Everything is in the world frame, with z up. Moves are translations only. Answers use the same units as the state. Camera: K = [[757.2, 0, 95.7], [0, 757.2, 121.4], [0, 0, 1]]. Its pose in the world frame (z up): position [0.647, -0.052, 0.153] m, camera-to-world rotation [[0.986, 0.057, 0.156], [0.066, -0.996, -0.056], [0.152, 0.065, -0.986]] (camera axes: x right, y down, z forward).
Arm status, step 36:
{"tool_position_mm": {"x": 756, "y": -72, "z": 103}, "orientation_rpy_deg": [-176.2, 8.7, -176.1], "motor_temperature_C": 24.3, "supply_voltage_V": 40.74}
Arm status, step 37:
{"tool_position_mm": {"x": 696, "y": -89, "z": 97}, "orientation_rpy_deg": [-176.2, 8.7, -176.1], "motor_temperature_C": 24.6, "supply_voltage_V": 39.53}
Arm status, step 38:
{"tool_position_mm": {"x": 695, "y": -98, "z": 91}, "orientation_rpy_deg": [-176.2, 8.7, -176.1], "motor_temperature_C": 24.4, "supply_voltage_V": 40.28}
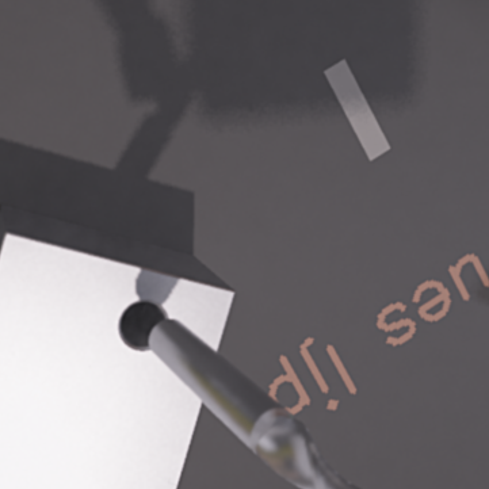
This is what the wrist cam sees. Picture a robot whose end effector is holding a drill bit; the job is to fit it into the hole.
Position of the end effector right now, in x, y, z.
{"x": 695, "y": -98, "z": 91}

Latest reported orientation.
[-176.2, 8.7, -176.1]

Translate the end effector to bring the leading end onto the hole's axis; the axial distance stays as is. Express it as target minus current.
{"x": -1, "y": -2, "z": 0}
